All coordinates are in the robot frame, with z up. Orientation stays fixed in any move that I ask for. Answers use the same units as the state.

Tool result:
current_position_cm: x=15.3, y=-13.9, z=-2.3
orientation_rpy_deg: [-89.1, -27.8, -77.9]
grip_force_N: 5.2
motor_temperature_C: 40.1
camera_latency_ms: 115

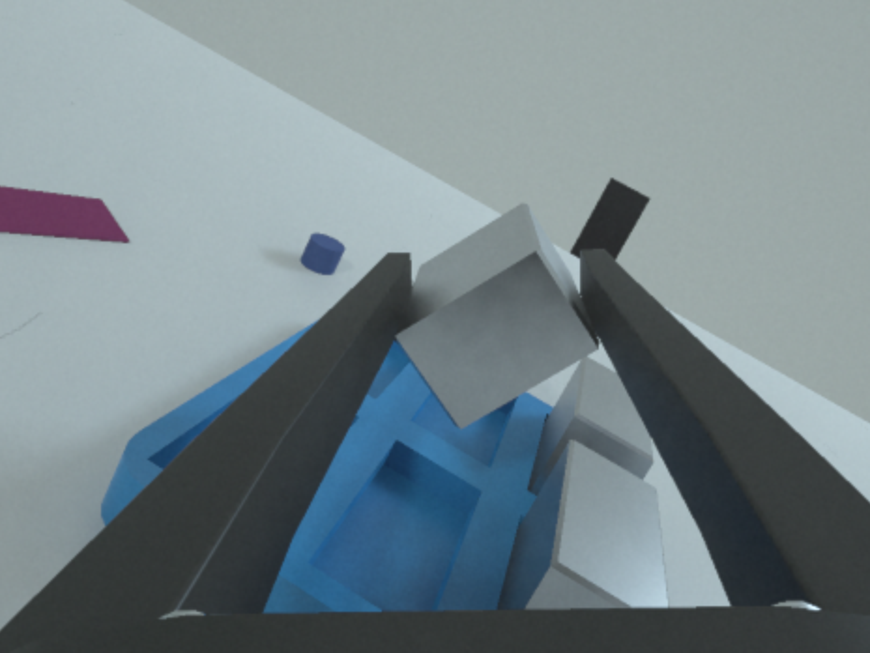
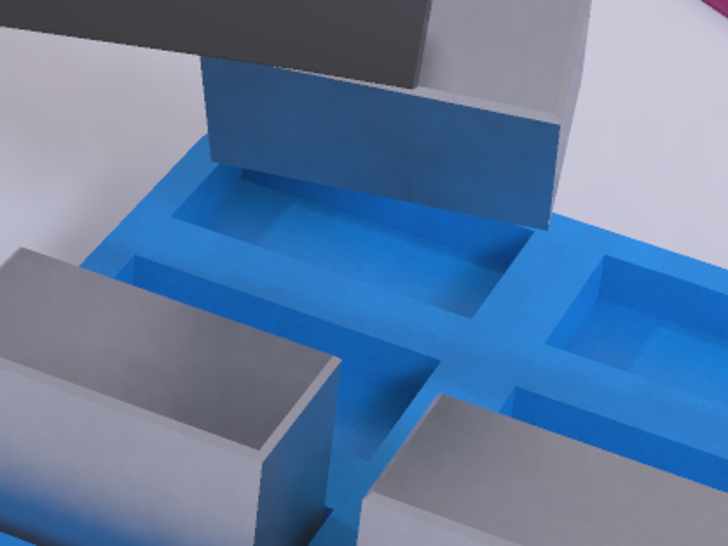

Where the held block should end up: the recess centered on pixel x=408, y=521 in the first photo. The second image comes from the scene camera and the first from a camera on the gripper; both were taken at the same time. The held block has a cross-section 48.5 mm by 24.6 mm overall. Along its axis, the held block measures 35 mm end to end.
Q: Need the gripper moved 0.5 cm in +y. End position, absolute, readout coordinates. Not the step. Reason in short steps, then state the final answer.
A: Now at x=15.3, y=-13.9, z=-2.3
Move by x=0.0, y=0.5, z=0.0
x: 15.3 + 0.0 = 15.3
y: -13.9 + 0.5 = -13.4
z: -2.3 + 0.0 = -2.3
=> x=15.3, y=-13.4, z=-2.3

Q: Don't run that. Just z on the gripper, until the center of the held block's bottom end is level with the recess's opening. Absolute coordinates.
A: x=15.3, y=-13.9, z=-5.9
